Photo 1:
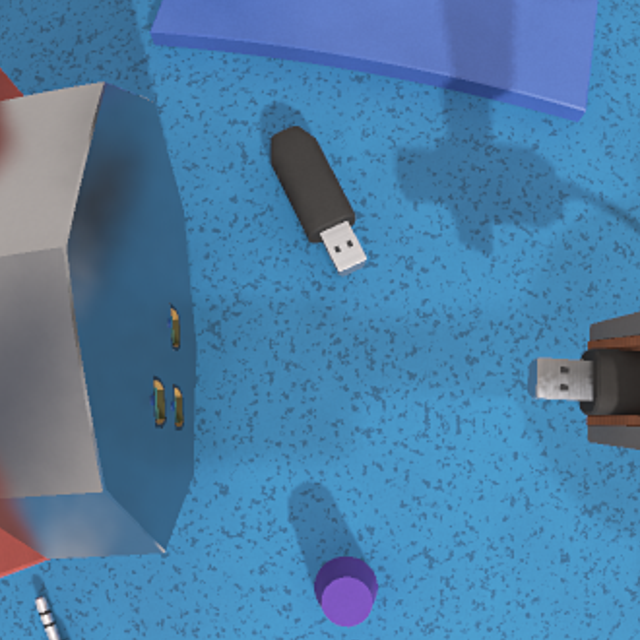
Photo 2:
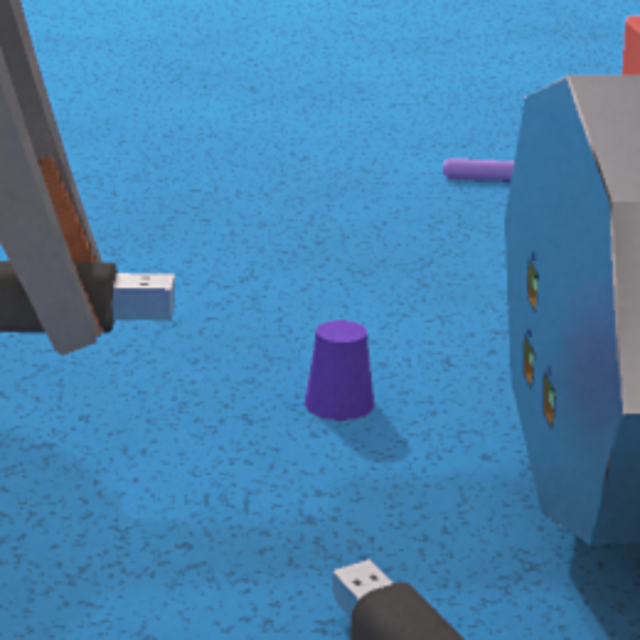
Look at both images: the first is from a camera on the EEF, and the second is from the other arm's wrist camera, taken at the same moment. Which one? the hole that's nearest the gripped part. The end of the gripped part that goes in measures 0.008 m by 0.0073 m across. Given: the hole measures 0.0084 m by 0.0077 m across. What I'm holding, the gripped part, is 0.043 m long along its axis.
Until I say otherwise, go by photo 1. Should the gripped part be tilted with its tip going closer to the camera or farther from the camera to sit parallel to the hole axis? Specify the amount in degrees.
1° closer

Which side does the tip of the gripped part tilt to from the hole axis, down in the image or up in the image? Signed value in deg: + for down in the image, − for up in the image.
-5

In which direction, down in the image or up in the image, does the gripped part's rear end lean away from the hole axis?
down
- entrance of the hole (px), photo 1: (159, 402)
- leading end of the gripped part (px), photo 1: (532, 378)
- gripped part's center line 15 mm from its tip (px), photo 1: (600, 382)
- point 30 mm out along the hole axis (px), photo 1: (309, 391)
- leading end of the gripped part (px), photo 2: (173, 298)
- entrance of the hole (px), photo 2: (532, 286)
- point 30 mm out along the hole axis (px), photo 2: (391, 289)
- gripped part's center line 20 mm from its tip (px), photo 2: (74, 297)
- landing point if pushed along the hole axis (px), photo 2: (532, 289)
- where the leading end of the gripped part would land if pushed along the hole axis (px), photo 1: (160, 403)

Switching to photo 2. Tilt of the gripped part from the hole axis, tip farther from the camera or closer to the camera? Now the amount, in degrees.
5° closer

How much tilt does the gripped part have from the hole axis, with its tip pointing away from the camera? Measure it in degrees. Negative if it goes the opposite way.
-5
